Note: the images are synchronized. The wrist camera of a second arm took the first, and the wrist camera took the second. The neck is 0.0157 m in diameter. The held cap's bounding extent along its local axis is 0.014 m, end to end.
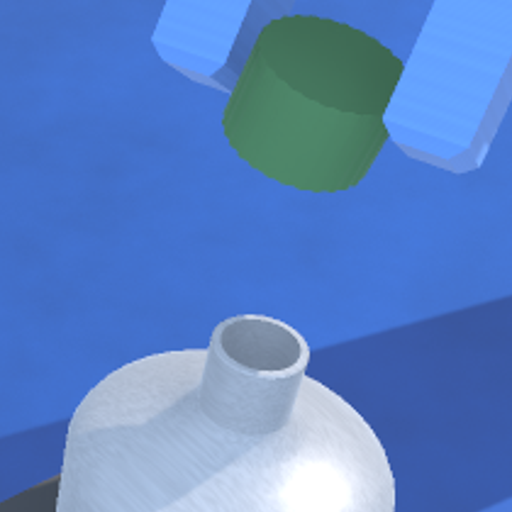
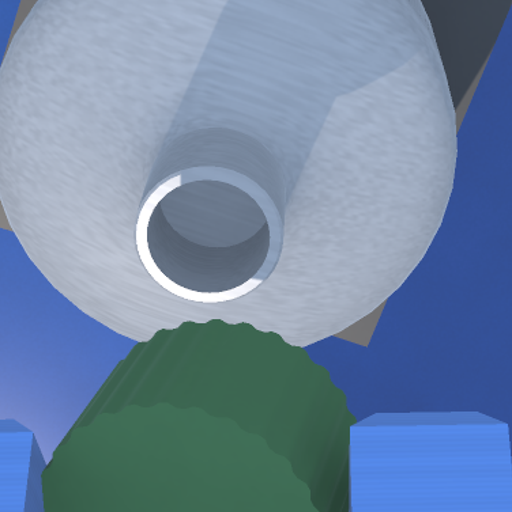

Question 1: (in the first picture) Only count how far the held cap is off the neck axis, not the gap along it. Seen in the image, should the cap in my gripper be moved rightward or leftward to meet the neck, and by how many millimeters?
Rightward, 3 mm

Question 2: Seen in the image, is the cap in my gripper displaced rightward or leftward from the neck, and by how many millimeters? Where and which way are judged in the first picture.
Leftward, 3 mm

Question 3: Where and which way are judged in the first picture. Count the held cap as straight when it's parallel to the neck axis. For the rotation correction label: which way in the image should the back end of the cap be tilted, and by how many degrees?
Left, 11°

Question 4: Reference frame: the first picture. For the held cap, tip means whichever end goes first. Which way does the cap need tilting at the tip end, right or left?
Right

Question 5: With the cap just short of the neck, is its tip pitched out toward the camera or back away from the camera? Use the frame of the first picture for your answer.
Back away from the camera

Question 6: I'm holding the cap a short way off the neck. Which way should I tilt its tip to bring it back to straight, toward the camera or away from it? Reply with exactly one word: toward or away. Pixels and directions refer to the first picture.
toward

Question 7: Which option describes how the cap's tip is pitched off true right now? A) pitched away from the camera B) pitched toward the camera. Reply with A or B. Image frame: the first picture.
A

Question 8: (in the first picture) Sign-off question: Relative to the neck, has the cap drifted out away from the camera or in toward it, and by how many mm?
Out away from the camera, 5 mm
